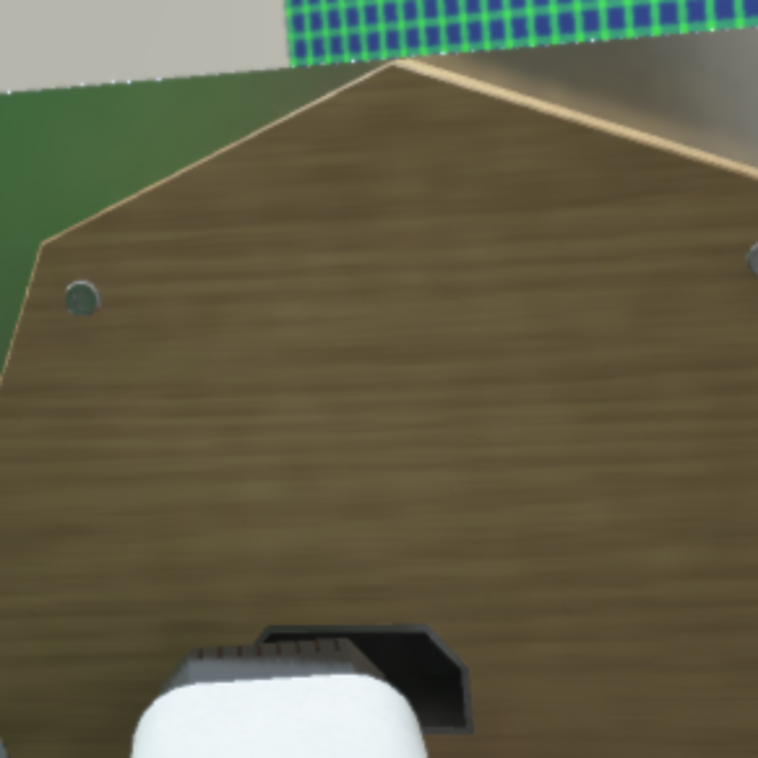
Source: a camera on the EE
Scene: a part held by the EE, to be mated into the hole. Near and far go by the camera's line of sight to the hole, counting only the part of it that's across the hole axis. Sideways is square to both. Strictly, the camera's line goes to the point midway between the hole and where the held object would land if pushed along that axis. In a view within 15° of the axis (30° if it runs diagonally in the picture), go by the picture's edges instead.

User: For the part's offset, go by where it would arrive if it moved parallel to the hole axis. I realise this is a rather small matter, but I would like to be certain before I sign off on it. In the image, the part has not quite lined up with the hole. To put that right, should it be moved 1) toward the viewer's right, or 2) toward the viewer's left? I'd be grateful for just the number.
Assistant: 1
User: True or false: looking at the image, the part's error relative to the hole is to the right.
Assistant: False
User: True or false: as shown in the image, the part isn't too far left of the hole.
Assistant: False
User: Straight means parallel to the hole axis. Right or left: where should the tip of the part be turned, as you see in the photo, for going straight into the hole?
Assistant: right
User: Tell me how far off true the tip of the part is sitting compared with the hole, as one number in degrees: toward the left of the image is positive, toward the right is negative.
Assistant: 11°
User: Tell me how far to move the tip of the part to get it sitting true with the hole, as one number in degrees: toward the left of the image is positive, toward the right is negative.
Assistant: -11°
